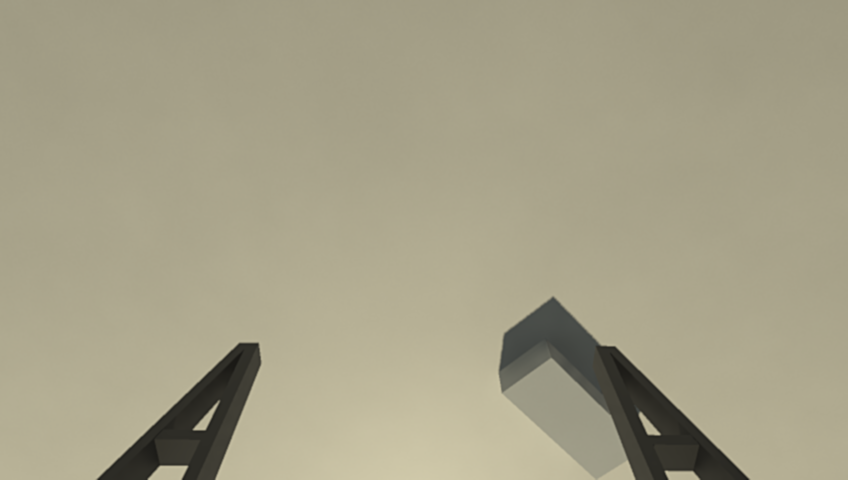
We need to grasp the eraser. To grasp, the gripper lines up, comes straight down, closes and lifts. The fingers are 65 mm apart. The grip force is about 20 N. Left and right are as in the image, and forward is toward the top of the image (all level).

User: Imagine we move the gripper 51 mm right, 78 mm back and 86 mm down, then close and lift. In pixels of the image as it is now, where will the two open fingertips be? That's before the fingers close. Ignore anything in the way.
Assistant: (477, 393) and (653, 394)

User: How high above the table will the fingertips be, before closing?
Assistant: 4 mm

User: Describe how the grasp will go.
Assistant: It's held firmly, and lifts cleanly.
